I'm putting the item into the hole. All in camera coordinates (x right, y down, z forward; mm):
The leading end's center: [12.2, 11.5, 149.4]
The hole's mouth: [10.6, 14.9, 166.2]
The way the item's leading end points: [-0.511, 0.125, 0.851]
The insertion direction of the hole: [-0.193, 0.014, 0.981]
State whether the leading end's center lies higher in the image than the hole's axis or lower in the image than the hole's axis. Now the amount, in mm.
3.1 mm higher

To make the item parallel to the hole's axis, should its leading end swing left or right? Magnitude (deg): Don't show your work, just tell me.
20 degrees right

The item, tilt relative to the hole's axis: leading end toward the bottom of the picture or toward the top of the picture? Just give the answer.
Down

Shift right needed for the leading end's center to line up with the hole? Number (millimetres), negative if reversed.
+1.7
